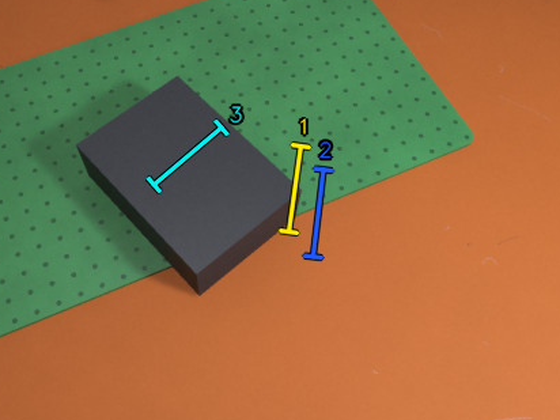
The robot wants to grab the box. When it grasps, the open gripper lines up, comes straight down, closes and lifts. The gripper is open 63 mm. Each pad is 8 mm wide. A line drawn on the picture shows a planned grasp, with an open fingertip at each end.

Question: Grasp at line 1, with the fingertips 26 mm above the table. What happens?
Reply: It slips out as the fingers close.
